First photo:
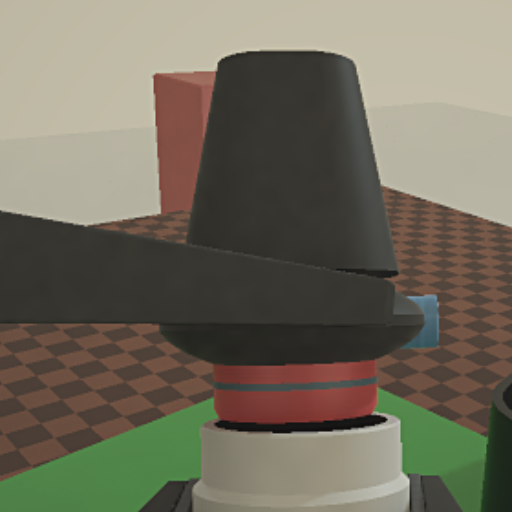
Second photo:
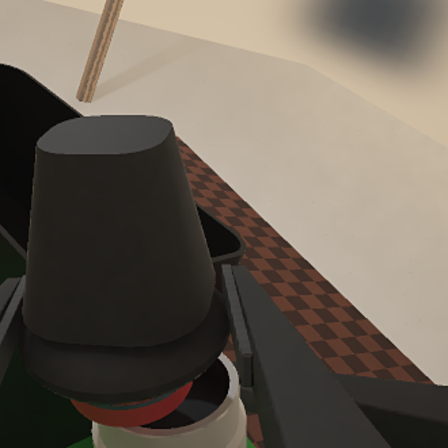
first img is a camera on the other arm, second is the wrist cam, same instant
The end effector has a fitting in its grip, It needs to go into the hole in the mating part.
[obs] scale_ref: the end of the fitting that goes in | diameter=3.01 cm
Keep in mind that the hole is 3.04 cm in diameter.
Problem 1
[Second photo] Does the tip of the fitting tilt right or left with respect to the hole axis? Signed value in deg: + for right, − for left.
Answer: +1
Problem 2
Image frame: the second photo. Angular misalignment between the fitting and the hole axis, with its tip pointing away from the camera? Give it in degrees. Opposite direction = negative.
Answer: 0
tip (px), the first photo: (297, 413)
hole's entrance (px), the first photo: (301, 420)
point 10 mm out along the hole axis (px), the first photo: (301, 364)
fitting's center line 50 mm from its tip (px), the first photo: (290, 145)
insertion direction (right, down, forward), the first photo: [0.01, 1.00, 0.00]
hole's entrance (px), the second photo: (166, 381)
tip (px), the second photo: (131, 382)
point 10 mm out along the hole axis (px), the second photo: (164, 346)
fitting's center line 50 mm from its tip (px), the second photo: (112, 192)
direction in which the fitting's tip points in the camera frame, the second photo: [0.05, 0.94, 0.32]
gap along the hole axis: 0.3 mm
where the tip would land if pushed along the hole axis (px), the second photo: (131, 383)
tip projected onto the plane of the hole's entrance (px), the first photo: (297, 415)
